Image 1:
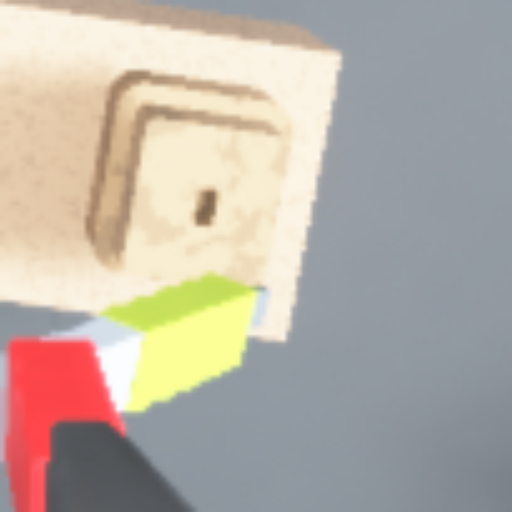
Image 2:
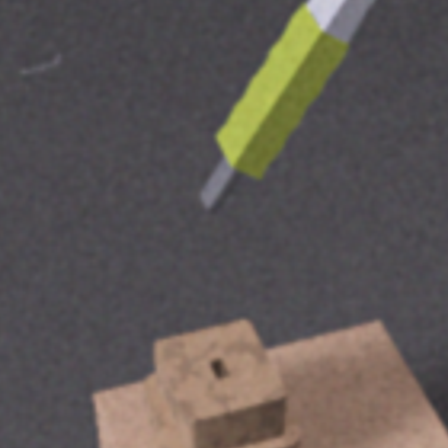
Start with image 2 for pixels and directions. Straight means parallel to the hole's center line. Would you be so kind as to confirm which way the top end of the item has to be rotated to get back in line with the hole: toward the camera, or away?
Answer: Toward
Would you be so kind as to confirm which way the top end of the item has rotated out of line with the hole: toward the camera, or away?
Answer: Away
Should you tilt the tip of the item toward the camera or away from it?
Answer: away
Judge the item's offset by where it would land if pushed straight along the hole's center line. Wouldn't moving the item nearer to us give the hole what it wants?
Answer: Yes
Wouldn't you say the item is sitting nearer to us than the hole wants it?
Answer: No
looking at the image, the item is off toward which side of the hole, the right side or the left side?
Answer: the left side
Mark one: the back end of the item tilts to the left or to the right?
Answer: right
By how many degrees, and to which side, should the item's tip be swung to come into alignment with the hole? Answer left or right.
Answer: 33 degrees, right
